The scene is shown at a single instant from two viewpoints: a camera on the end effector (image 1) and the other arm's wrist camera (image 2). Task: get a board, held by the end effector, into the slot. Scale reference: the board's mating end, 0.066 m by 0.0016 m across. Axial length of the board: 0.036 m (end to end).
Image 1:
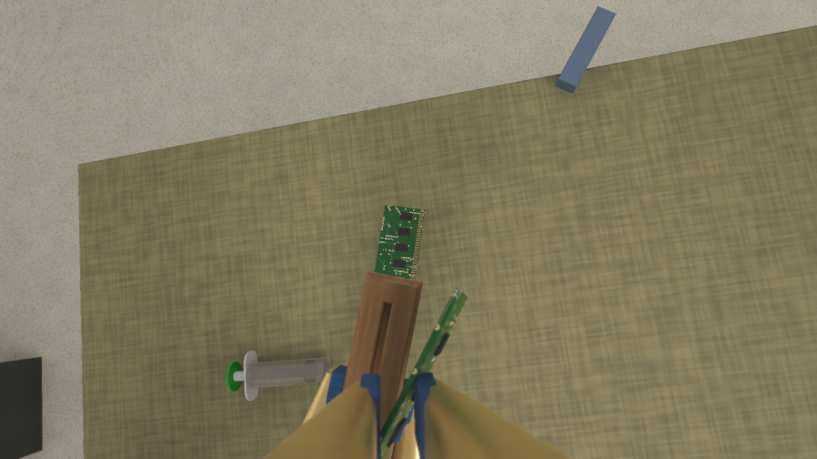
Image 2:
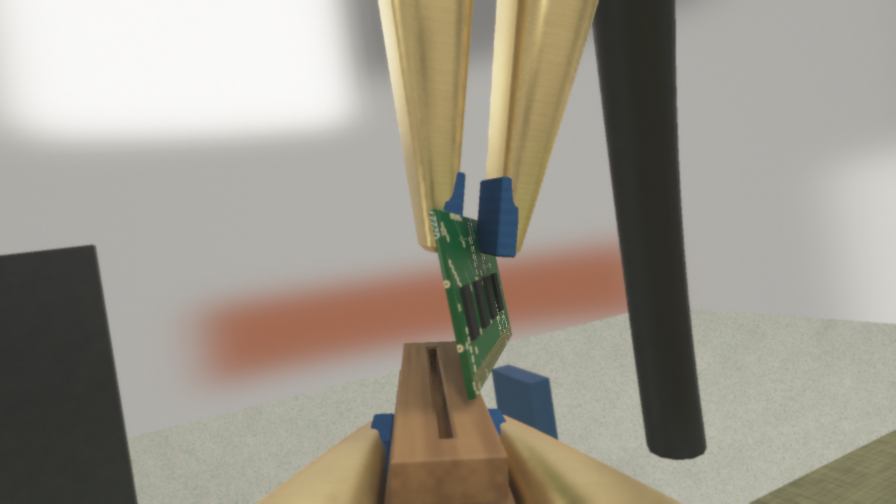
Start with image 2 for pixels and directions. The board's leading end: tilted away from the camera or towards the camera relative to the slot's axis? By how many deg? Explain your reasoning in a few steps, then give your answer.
If it were straight, the board would be seen about 76° from end-on
It's seen about 79° from end-on
Its rear end leans 79 - 76 = 3° away from the camera, so its leading end points towards the camera
=> 3° towards
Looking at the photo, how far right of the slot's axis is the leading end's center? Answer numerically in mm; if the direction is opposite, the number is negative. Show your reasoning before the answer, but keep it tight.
Leading end at (495, 359), slot at (437, 378)
Gap along the axis ≈ 1.7 mm
Pushed straight in, it lands at (496, 365)
Its miss has a component of 58.9 px right
Scale that way ≈ 4.17 px/mm
Offset = 58.9 / 4.17 = 14.1 mm
=> +14.1
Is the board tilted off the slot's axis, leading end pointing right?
yes
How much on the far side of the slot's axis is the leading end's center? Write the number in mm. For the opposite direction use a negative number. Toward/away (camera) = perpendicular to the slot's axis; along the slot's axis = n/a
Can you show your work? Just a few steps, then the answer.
Image 2: leading end at (495, 359), slot at (437, 378)
Image 1: leading end at (419, 387), slot at (368, 405)
Let g be the gap along the axis, d the offset away from image 2's camera, and s the offset to the right in image 2
s ≈ 14.1 mm
In image 2 it looks 4.3 mm out along the axis: 0.96 g + 0.28 d - 0.02 s = 4.3
In image 1 it looks -10.5 mm out along the axis: 0.29 g - 0.96 d - 0.06 s = -10.5
Solving: g = 1.7 mm, d = 10.6 mm
=> +10.6
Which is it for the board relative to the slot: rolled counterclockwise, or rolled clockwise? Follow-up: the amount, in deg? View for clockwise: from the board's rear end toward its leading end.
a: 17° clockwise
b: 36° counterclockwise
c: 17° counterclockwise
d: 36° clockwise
a
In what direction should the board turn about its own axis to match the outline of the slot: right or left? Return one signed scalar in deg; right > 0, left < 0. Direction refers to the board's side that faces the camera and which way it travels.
+17
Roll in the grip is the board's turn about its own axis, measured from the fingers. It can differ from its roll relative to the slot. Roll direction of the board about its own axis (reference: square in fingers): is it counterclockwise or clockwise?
clockwise
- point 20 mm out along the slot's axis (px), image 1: (360, 425)
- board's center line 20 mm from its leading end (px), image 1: (408, 397)
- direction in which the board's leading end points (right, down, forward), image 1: [0.17, 0.20, 0.96]
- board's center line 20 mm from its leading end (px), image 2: (479, 280)
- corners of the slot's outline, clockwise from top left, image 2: (428, 347), (436, 347), (453, 435), (439, 436)
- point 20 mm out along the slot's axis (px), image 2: (435, 292)
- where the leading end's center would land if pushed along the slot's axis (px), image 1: (419, 386)
